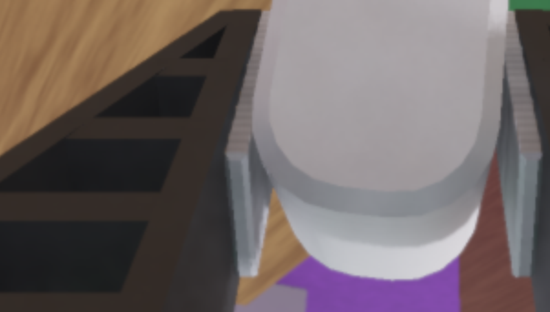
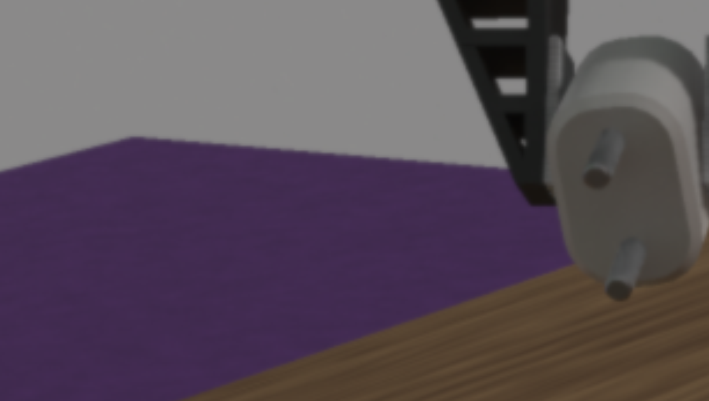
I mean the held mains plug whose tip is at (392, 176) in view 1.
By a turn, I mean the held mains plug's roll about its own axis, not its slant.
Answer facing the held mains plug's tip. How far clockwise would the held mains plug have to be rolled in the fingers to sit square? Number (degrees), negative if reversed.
+6
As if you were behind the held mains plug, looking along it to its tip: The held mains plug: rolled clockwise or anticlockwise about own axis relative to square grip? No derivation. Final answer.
Clockwise
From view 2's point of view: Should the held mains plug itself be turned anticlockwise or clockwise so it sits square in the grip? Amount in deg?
6 deg clockwise
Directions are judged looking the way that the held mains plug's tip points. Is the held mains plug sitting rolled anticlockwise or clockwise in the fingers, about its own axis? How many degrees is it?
6 deg clockwise
